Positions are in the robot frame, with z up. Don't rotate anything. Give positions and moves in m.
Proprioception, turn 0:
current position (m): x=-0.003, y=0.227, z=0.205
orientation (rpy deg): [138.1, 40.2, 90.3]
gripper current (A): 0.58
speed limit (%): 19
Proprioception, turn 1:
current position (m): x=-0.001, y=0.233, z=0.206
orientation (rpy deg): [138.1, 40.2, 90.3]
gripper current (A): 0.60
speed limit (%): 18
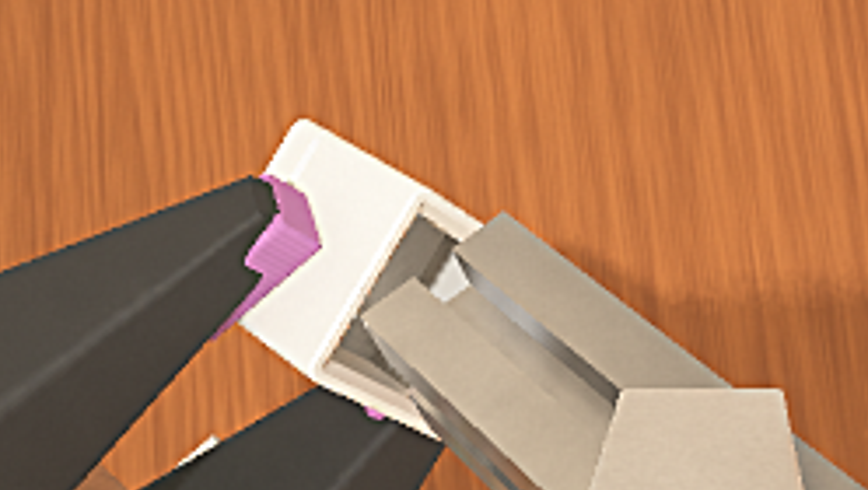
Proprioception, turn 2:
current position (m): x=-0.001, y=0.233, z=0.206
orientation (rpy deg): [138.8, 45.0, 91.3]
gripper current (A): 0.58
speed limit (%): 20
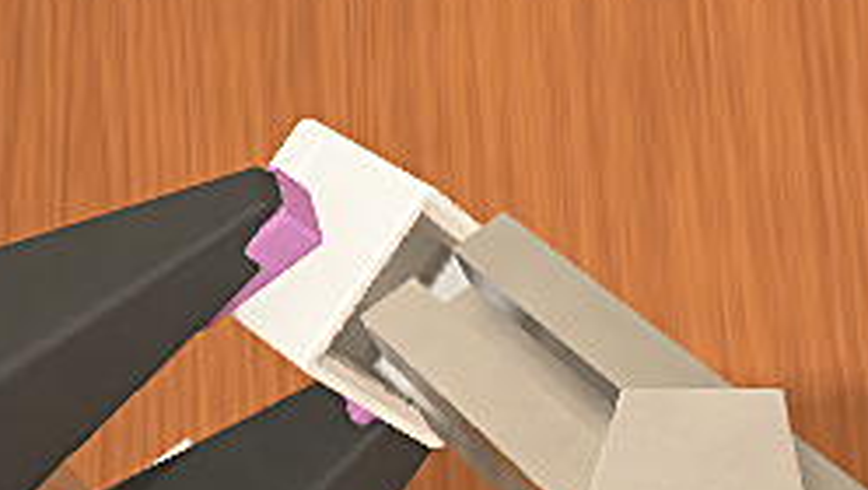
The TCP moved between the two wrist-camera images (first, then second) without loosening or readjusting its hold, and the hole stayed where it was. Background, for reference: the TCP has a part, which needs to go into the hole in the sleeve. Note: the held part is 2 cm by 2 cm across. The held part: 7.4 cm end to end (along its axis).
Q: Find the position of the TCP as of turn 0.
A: x=-0.003, y=0.227, z=0.205
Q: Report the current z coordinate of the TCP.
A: 0.206
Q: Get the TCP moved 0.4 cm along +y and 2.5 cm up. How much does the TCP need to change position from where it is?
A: x=0.000, y=0.004, z=0.025
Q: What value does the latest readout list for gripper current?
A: 0.58 A
